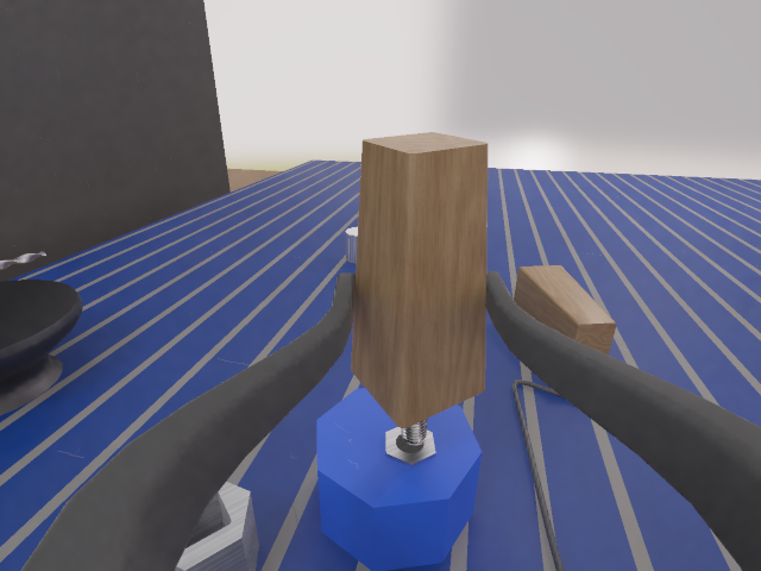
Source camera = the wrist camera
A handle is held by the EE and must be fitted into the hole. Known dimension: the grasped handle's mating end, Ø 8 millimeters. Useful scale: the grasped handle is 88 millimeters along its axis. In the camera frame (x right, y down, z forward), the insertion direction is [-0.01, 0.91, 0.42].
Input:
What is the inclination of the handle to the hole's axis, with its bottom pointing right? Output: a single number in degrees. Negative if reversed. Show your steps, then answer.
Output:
Bottom at [413, 436]
50 mm back along its center line: [418, 295]
If it were straight, that would be at [421, 291]
The difference has a component of 2.9 px left
At about 3.87 px/mm, that's 2.9 / 3.87 = 0.7 mm
Its top leans asin(0.7 / 50) = 1° that way, so its bottom points right
So: +1
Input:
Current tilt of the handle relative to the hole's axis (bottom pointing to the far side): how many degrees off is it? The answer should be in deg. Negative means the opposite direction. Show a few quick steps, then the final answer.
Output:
If it were straight, the handle would be seen about 46° from end-on
It's seen about 43° from end-on
Its top leans 46 - 43 = 3° to the near side, so its bottom points to the far side
So: +3
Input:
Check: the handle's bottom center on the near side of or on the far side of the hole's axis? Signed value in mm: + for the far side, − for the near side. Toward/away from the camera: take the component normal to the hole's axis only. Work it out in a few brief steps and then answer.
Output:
Bottom at [413, 436], hole at [409, 442]
Gap along the axis ≈ 1.5 mm
Pushed straight in, it lands at [413, 439]
Its miss has a component of 2.7 px to the far side
Scale that way ≈ 2.39 px/mm
Offset = 2.7 / 2.39 = 1.1 mm
So: +1.1
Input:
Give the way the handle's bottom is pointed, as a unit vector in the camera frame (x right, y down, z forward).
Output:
[0.01, 0.89, 0.46]
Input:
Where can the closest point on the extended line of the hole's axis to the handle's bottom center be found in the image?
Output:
[410, 438]
